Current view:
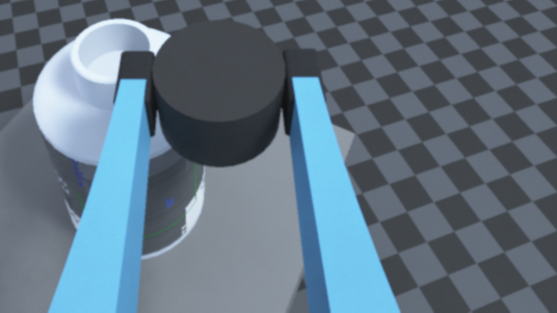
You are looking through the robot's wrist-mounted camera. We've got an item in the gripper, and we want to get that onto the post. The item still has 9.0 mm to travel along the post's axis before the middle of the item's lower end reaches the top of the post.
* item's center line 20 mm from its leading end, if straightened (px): (221, 70)

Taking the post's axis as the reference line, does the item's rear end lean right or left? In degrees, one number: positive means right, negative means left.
-2

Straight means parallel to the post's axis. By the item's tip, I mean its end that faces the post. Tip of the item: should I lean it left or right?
Left.
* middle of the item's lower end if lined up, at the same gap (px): (111, 30)

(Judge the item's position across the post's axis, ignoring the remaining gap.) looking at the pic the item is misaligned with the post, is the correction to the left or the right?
to the left

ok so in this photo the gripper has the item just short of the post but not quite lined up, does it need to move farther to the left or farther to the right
farther to the left
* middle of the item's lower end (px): (219, 113)
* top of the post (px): (114, 48)

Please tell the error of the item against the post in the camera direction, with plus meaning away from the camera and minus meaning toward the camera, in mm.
-38.7 mm

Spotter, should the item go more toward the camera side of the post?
No
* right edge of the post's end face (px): (156, 45)
